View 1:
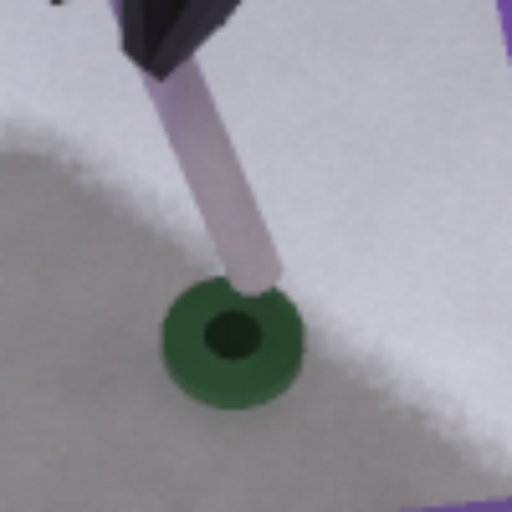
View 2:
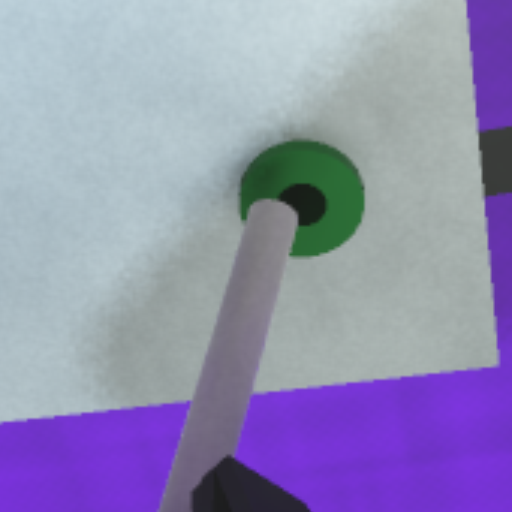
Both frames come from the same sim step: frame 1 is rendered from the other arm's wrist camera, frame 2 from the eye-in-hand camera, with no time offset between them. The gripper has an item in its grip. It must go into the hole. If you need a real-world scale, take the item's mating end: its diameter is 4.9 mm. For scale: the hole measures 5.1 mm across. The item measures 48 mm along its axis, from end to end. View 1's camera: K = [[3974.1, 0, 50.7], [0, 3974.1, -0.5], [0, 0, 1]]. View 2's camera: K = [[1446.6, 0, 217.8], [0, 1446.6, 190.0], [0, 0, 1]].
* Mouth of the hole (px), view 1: (233, 335)
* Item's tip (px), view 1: (256, 274)
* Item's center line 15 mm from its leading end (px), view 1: (203, 150)
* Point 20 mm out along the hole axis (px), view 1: (231, 204)
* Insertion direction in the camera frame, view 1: [0.04, 0.61, 0.79]
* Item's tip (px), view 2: (273, 216)
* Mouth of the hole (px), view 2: (301, 205)
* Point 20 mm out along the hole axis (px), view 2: (305, 324)
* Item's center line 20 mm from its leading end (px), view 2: (224, 387)
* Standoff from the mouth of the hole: 5 mm
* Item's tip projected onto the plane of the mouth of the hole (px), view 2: (273, 187)
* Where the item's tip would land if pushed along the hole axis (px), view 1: (257, 308)
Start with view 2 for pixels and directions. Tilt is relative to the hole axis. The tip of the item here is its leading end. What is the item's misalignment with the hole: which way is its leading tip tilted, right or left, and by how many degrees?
Right, 13 degrees
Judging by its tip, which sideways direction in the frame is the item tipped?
Right
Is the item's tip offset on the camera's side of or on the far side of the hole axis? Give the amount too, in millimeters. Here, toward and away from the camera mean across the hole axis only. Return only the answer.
2 mm to the camera's side
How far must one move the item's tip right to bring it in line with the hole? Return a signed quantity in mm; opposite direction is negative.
+3
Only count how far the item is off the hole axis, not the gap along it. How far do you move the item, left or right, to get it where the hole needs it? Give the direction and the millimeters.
3 mm right
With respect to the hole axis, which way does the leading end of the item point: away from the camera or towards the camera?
Towards
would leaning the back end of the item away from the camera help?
no
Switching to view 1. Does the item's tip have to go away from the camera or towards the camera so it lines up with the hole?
Towards
